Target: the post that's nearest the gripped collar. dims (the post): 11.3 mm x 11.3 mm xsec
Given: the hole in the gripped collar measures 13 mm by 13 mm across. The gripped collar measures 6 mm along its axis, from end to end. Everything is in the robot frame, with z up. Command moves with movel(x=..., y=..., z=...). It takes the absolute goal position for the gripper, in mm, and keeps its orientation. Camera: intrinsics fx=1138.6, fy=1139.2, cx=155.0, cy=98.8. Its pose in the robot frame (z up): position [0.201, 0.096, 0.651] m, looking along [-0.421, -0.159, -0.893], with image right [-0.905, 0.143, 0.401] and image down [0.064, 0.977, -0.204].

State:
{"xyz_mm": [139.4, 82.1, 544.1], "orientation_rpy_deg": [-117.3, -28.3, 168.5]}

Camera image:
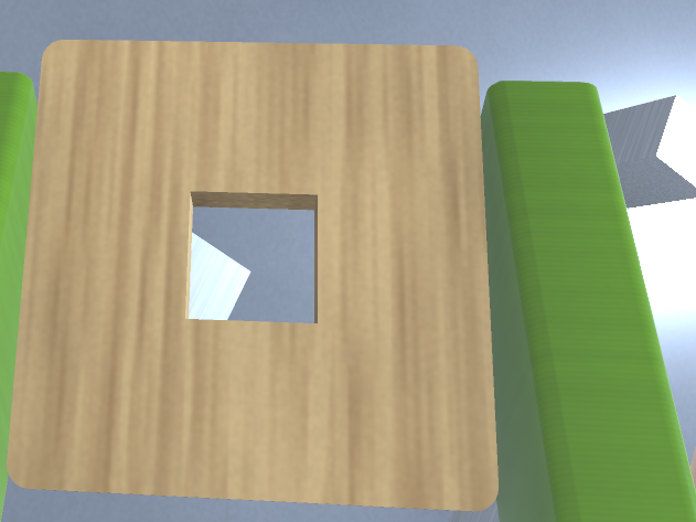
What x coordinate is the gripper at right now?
139.4
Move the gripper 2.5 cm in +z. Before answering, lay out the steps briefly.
Now at [139.4, 82.1, 544.1]
Move by [0.0, 0.0, 25.0]
x: 139.4 + 0.0 = 139.4
y: 82.1 + 0.0 = 82.1
z: 544.1 + 25.0 = 569.1
So: movel(x=139.4, y=82.1, z=569.1)
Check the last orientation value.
[-117.3, -28.3, 168.5]
